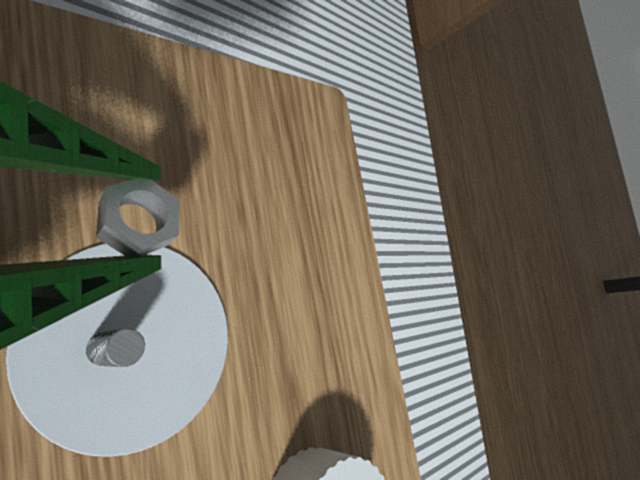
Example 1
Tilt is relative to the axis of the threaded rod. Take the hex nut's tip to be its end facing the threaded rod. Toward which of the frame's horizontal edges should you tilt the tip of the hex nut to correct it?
Toward the top edge
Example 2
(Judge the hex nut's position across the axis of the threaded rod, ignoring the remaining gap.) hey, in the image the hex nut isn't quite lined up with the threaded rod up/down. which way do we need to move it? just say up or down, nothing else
down
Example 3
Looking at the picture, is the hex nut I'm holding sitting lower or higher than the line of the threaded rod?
higher
